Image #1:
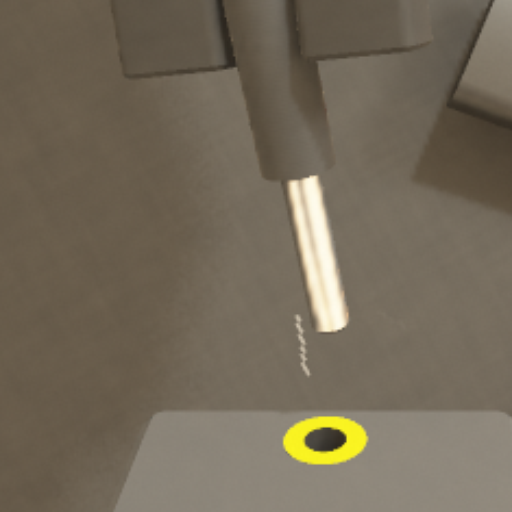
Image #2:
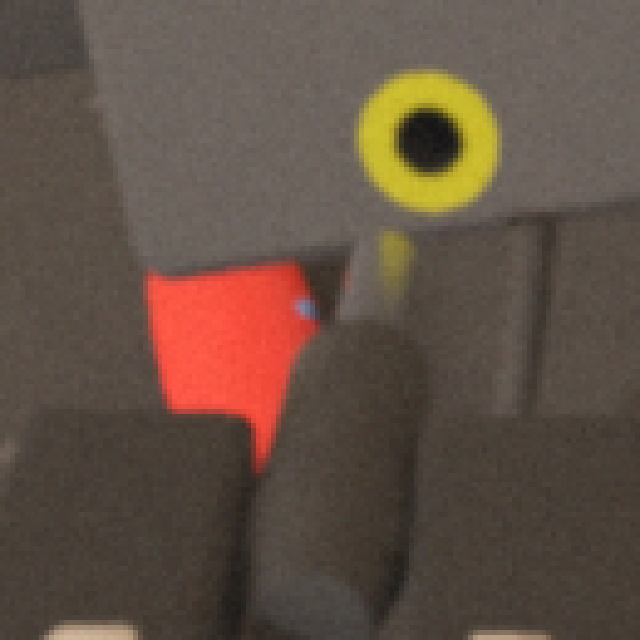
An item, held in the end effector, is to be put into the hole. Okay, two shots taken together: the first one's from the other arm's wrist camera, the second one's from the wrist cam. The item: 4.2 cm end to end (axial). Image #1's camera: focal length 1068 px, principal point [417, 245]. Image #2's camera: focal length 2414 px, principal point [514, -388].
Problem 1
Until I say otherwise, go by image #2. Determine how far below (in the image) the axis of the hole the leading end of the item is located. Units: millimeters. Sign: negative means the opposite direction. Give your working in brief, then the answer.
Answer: Tip at [385, 262], hole at [428, 141]
Gap along the axis ≈ 11.8 mm
Pushed straight in, it lands at [427, 195]
Its miss has a component of 54.3 px down in the image
Scale that way ≈ 15.49 px/mm
Offset = 54.3 / 15.49 = 3.5 mm
So: 3.5
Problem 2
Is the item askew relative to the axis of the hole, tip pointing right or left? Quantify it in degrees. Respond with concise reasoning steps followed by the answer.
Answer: Tip at [385, 262]
30 mm back along its center line: [338, 497]
If it were straight, that would be at [238, 492]
The difference has a component of 98.1 px right
At about 21.16 px/mm, that's 98.1 / 21.16 = 4.6 mm
Its tail end leans asin(4.6 / 30) = 9° that way, so its tip points left
So: Left, 9°
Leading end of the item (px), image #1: [331, 328]
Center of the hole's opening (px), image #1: [325, 439]
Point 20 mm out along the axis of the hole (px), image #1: [318, 272]
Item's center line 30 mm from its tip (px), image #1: [274, 49]
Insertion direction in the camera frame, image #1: [0.00, 0.91, 0.42]
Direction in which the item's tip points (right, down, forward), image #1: [0.15, 0.91, 0.38]
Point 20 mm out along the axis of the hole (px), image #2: [352, 253]
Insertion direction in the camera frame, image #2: [0.17, -0.09, 0.98]
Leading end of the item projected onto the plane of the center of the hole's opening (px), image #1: [335, 421]
